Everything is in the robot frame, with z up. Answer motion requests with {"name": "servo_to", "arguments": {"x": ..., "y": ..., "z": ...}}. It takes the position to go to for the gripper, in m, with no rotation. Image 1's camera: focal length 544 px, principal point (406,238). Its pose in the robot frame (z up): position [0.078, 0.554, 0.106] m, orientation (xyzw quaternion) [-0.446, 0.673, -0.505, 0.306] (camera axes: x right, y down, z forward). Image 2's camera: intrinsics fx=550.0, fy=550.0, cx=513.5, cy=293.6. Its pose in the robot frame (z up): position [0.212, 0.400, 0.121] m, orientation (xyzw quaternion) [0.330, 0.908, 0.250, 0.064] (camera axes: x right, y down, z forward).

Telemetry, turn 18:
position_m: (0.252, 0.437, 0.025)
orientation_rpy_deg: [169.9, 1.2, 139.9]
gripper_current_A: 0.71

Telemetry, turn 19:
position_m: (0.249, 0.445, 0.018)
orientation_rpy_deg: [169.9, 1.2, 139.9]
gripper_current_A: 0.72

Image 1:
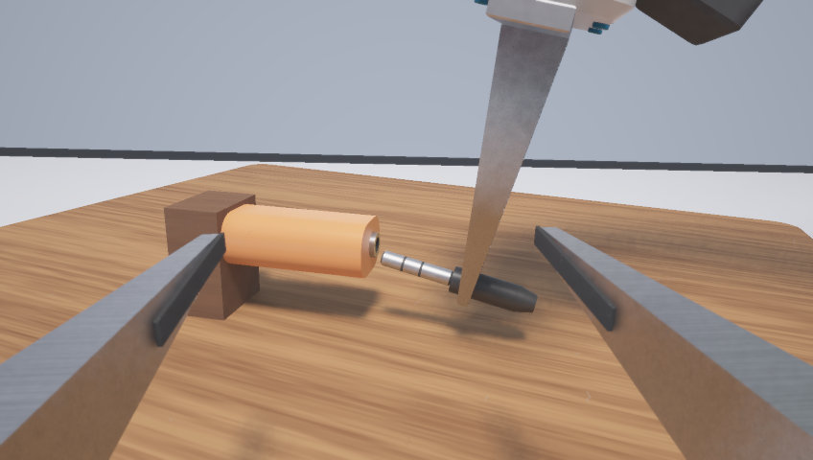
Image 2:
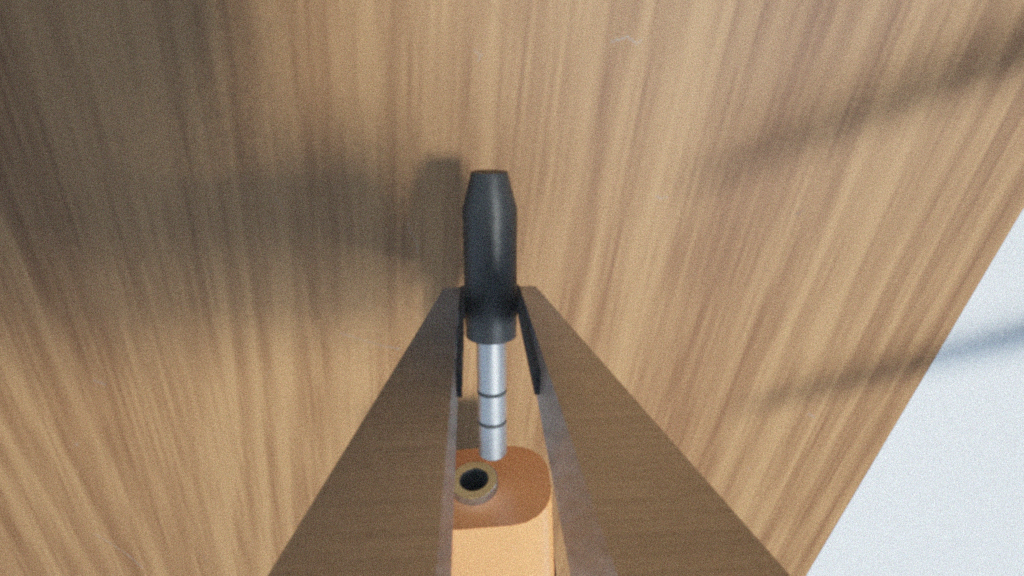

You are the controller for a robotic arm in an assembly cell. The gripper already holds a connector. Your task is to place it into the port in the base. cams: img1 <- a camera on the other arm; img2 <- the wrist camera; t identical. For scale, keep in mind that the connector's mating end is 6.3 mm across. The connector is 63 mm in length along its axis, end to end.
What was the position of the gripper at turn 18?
(0.252, 0.437, 0.025)
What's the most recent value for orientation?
[169.9, 1.2, 139.9]
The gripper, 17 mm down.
{"name": "servo_to", "arguments": {"x": 0.249, "y": 0.445, "z": 0.001}}
